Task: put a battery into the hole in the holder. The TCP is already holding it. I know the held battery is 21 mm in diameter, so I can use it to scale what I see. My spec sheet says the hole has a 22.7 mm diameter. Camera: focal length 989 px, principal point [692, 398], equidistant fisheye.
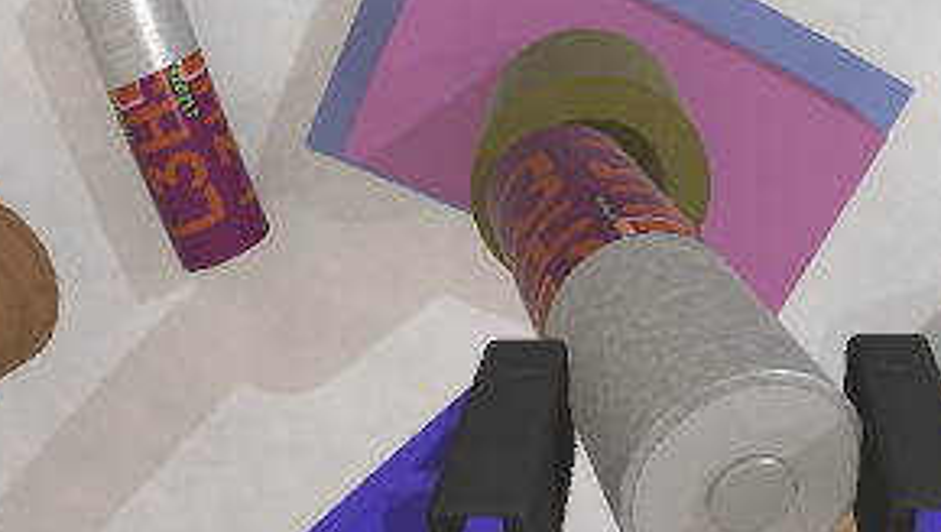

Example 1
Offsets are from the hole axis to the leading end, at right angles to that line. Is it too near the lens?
Yes

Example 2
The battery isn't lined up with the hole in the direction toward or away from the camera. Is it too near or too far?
Too near

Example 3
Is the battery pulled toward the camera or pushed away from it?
pulled

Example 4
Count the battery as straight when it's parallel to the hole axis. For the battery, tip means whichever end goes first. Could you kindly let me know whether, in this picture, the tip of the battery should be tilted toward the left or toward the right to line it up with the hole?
The tip should be tilted toward the right.

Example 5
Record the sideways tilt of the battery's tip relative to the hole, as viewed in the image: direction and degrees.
Left, 11°

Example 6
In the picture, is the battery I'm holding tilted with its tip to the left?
Yes

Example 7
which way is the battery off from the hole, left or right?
left
